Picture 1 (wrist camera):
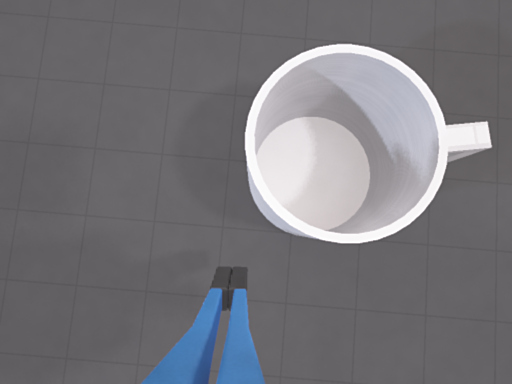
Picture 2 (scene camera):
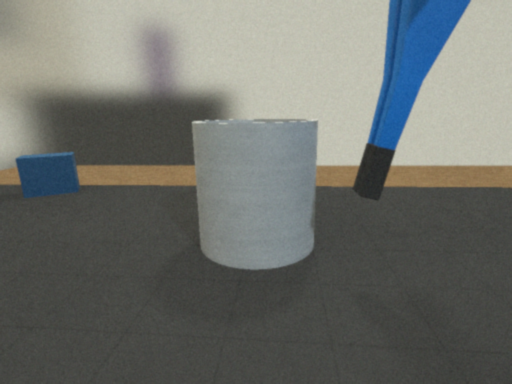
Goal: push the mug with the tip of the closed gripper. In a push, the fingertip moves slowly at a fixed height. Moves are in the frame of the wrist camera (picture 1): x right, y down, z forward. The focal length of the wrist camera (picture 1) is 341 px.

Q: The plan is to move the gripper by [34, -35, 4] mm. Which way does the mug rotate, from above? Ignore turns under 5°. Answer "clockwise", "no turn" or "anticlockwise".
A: no turn

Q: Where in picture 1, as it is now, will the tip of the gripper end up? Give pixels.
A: [298, 205]
